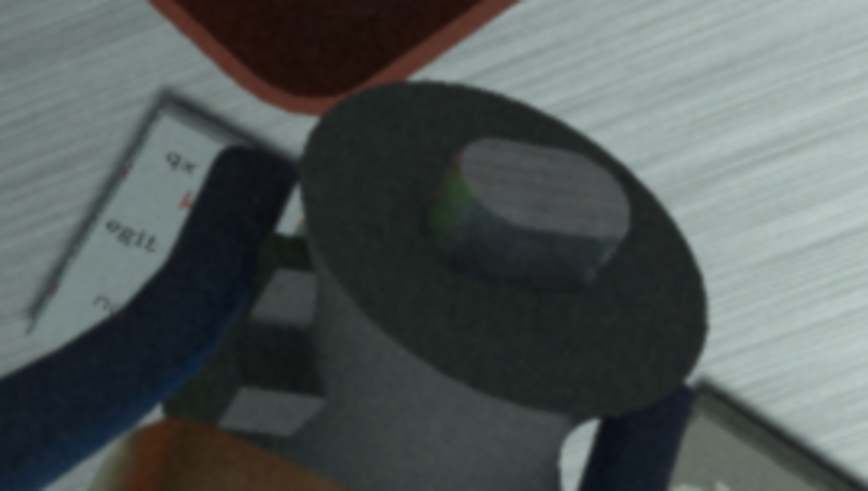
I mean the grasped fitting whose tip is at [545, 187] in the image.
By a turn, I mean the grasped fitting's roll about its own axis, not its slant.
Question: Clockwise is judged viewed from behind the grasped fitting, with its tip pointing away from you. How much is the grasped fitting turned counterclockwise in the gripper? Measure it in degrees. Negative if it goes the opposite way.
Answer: -27.8

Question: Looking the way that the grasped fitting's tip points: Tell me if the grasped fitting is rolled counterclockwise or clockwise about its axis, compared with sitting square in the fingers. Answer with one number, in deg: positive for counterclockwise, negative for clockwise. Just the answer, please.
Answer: -27.8

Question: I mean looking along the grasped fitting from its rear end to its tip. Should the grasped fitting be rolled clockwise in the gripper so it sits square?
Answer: no
